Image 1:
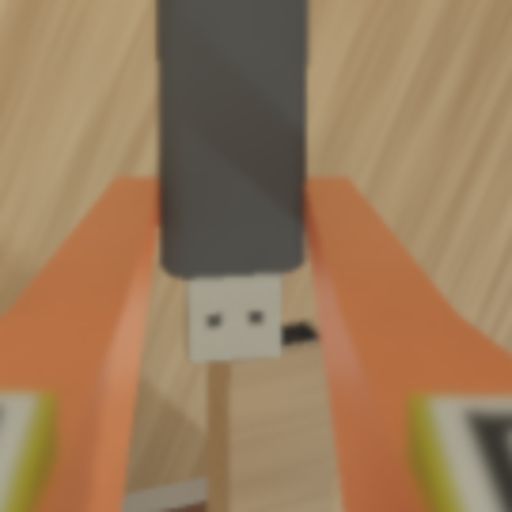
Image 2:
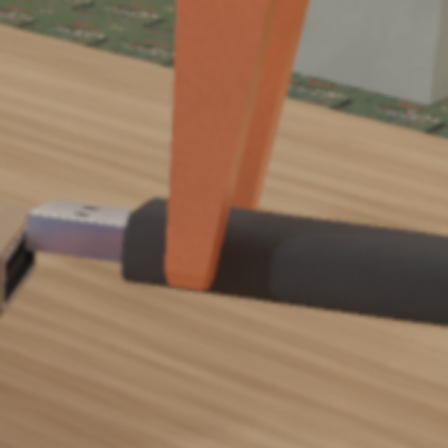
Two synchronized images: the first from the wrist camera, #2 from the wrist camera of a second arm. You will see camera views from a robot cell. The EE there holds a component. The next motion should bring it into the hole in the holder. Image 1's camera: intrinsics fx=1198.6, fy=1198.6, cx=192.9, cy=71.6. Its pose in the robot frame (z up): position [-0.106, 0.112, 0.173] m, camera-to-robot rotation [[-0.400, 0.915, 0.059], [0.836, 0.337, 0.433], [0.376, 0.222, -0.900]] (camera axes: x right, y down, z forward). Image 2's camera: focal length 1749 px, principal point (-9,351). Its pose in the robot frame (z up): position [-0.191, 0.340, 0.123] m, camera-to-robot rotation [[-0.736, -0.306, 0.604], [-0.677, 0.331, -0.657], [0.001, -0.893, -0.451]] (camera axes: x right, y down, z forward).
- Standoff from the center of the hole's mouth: 0.2 mm
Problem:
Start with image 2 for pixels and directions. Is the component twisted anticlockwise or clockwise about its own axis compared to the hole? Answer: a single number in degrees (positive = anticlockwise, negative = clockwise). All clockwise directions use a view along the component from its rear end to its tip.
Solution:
-13
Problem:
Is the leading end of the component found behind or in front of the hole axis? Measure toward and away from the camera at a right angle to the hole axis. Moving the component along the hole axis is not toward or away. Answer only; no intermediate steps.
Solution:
Behind
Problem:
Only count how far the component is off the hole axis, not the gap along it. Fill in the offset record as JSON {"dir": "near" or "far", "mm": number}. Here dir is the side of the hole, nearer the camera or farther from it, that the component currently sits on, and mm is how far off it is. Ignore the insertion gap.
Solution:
{"dir": "far", "mm": 5.2}
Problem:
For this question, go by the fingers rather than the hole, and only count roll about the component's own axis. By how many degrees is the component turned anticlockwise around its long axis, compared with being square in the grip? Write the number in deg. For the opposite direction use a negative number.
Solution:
+11
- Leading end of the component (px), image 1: (232,352)
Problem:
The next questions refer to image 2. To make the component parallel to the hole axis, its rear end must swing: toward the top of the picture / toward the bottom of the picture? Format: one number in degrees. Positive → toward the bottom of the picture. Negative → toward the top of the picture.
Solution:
-1
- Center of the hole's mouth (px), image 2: (19,263)
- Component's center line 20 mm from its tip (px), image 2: (205,246)
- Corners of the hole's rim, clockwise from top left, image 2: (35,221), (34,262), (3,306), (4,263)
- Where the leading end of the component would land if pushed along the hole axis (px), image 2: (36,223)
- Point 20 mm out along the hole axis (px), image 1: (274,195)
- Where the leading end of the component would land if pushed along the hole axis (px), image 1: (232,354)
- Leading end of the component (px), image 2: (37,224)
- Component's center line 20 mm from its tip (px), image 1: (232,205)
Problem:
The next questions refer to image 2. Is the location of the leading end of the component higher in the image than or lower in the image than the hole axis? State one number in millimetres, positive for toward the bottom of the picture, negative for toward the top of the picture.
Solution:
-4.8
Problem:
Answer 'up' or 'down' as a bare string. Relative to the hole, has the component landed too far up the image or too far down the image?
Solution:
up
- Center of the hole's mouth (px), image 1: (271,338)
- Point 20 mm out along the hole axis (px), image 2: (190,284)
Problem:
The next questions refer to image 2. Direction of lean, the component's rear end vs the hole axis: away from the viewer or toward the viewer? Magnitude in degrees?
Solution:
1° away
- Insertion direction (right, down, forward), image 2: [-0.96, -0.13, 0.26]
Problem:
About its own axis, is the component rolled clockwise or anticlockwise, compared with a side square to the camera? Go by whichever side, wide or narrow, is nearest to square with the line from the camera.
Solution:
Anticlockwise
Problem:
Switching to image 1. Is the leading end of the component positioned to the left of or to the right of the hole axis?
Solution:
Left
